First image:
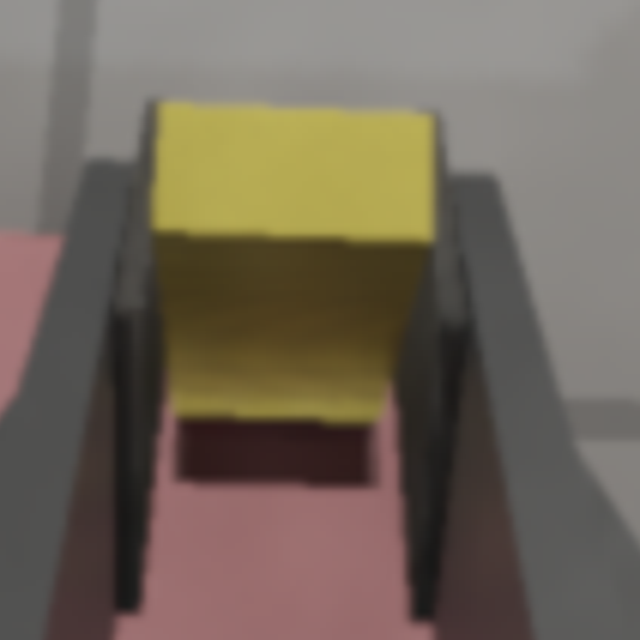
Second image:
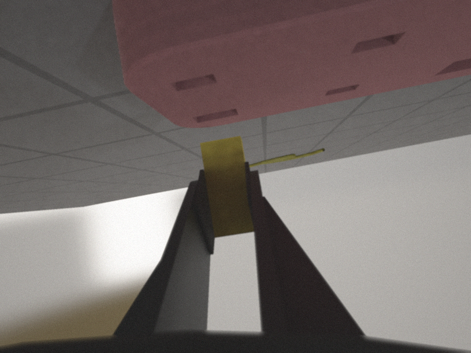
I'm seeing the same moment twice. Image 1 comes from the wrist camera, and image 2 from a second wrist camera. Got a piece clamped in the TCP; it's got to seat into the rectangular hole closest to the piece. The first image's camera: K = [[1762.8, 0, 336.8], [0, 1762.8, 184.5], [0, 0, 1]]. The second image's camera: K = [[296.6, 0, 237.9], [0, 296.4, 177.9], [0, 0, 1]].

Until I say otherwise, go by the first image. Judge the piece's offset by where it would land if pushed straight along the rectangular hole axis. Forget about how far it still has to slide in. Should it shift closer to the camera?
Yes
